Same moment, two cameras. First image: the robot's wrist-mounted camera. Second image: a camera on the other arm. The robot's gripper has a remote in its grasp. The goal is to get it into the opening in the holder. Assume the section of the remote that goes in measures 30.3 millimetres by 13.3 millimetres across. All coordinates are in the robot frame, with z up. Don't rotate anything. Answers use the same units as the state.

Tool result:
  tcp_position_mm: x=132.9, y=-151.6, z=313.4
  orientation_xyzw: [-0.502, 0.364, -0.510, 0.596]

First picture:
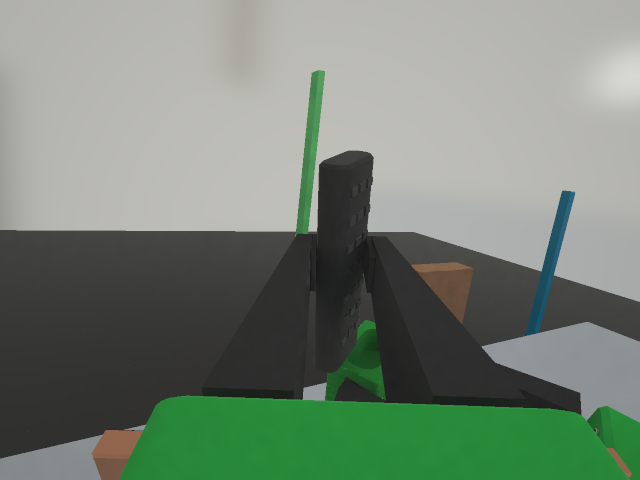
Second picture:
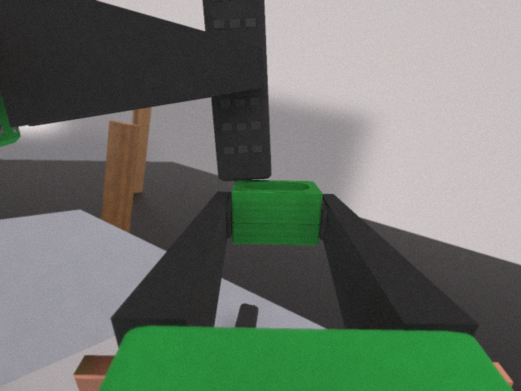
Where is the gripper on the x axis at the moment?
132.9 mm
